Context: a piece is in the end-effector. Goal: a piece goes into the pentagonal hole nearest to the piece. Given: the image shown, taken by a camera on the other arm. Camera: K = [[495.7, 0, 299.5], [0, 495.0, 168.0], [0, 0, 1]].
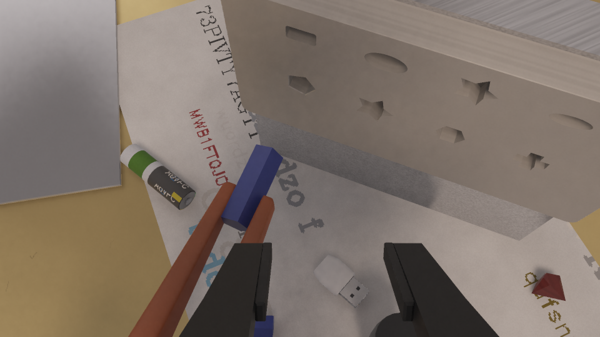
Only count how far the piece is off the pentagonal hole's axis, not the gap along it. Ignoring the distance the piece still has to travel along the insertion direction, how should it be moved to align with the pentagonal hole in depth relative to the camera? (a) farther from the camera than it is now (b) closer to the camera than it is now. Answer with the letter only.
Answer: b
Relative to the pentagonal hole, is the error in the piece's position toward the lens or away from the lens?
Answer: Away from the lens
